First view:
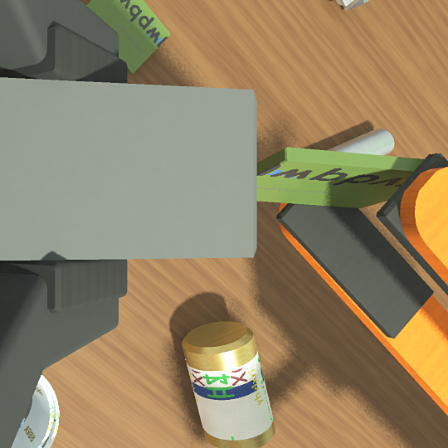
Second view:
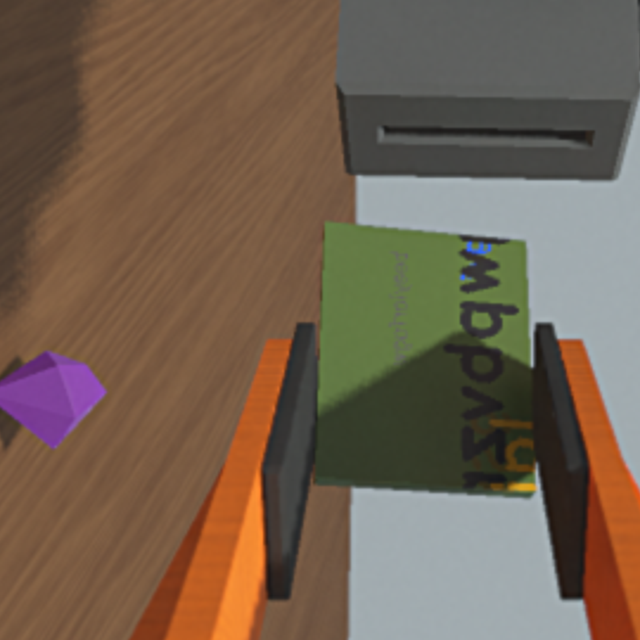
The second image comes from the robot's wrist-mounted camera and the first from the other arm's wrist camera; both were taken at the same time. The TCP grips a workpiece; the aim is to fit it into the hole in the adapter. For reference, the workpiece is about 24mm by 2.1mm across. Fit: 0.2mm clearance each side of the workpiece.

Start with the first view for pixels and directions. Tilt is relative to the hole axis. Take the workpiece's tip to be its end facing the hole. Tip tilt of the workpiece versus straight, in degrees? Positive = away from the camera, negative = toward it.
+1.8°

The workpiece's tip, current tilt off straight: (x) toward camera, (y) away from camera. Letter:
y

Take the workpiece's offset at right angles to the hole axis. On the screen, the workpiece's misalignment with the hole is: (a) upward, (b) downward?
(a) upward

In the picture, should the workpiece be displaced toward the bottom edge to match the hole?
Yes

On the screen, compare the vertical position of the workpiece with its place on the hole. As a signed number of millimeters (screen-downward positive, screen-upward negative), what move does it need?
+2 mm

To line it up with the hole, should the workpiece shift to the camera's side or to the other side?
the camera's side

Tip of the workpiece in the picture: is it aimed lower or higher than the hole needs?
higher

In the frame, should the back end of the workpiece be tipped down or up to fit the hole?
up

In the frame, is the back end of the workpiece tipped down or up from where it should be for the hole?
down
